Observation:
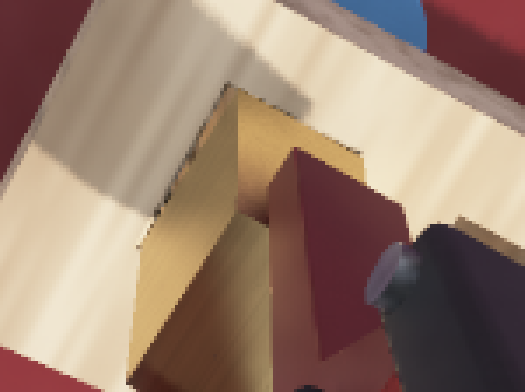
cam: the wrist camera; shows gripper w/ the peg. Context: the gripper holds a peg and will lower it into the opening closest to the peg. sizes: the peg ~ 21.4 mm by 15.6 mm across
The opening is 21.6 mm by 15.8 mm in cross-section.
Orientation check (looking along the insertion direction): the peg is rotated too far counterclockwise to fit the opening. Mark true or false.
False
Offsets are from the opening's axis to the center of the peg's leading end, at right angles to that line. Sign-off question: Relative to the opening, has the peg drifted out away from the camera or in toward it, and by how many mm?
In toward the camera, 1.5 mm
